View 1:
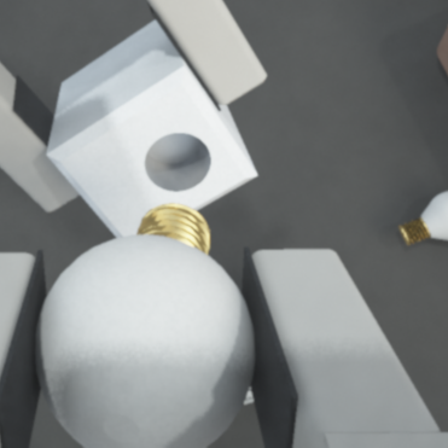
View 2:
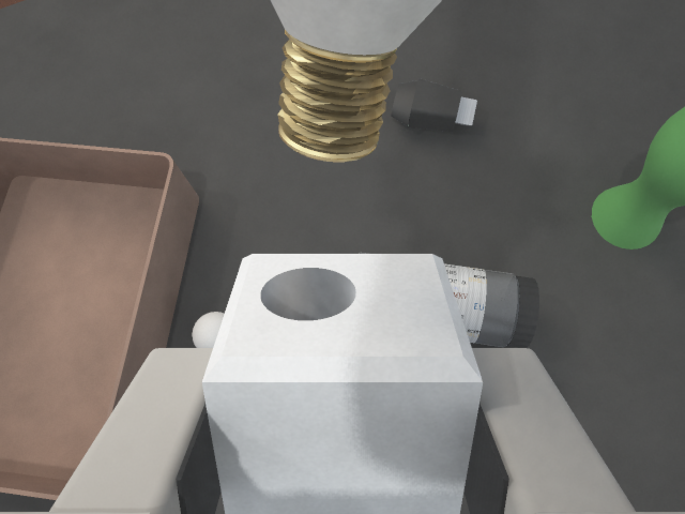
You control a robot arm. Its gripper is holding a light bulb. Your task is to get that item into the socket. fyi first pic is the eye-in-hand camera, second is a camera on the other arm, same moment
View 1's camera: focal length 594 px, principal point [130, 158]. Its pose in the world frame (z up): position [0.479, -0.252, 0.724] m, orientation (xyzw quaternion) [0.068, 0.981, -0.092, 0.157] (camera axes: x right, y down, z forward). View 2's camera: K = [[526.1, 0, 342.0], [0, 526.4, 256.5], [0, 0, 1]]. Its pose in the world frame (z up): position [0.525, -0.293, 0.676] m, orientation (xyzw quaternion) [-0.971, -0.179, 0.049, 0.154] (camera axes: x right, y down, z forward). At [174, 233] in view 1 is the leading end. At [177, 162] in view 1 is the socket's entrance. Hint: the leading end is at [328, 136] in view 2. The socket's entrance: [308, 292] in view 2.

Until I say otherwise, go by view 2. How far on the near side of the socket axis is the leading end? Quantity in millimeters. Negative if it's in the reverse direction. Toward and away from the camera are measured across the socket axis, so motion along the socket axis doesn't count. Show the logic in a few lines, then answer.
View 2: leading end at [328, 136], socket at [308, 292]
View 1: leading end at [174, 233], socket at [177, 162]
Let g be the gap along the axis, d the offset away from view 2's camera, and s the offset to the right in view 2
s ≈ 3.5 mm
In view 2 it looks 20.9 mm out along the axis: 0.83 g + 0.55 d - 0.01 s = 20.9
In view 1 it looks 13.1 mm out along the axis: 0.48 g + 0.8 d + 0.37 s = 13.1
Solving: g = 25.6 mm, d = -0.6 mm
So: 0.6

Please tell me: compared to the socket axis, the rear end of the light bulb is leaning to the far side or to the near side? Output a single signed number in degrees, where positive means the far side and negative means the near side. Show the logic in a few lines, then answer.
If it were straight, the light bulb would be seen about 73° from end-on
It's seen about 62° from end-on
Its rear end leans 73 - 62 = 11° to the near side, so its leading end points to the far side
So: -11
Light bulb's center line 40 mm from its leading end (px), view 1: [133, 384]
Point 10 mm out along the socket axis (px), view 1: [182, 185]
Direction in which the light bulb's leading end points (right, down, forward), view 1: [0.20, -0.38, 0.90]
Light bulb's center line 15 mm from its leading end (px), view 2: [343, 22]
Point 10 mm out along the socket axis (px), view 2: [306, 236]
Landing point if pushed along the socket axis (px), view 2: [330, 292]
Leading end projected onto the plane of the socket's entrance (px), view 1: [164, 170]

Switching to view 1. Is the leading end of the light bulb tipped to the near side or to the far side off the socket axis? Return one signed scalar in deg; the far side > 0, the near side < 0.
7

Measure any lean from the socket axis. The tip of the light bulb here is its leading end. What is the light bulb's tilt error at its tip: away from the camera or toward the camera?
The tip is off by 7° away from the camera.
